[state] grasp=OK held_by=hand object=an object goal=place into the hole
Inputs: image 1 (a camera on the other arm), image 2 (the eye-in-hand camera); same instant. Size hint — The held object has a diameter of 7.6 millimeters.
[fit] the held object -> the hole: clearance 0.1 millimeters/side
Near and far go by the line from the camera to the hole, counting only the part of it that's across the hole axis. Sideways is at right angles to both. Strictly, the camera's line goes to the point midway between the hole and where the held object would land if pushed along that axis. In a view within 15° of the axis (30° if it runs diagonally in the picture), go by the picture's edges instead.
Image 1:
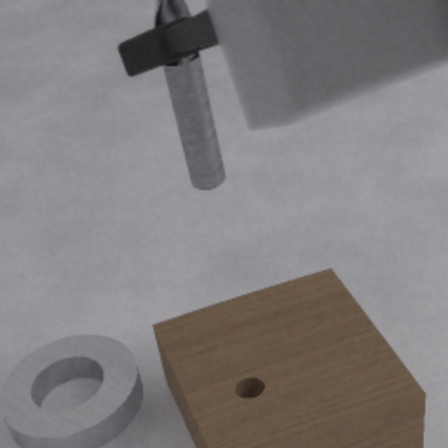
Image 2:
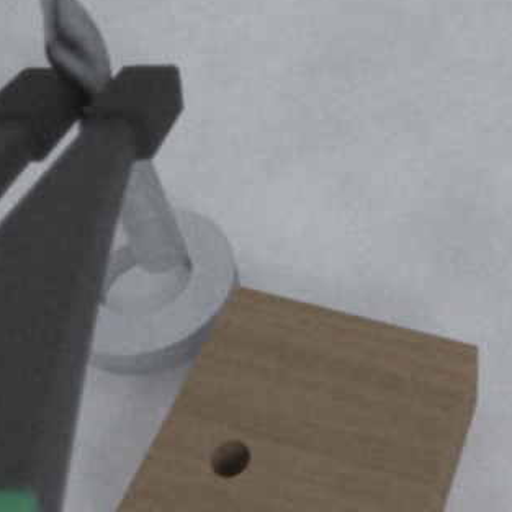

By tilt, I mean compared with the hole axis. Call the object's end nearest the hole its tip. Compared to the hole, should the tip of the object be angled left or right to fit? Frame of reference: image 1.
Left.

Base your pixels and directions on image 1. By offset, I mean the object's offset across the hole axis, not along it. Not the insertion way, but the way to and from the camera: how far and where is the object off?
1.7 mm too far from the camera

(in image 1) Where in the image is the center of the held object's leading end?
[209, 182]

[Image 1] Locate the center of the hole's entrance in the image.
[249, 387]

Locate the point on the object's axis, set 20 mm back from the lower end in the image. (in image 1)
[190, 102]

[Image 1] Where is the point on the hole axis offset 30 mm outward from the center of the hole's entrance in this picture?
[236, 298]

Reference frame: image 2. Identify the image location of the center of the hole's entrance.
[230, 458]

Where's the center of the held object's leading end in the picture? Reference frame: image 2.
[164, 257]

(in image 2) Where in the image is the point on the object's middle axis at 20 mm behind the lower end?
[127, 170]

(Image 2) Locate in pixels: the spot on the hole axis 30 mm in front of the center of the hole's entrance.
[203, 377]

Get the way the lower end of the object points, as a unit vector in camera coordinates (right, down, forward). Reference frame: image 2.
[0.09, 0.73, 0.68]

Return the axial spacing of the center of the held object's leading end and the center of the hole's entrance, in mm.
61.5

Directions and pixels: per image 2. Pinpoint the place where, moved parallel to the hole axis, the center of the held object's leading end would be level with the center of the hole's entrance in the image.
[226, 446]

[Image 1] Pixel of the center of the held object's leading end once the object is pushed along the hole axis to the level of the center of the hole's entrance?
[240, 385]
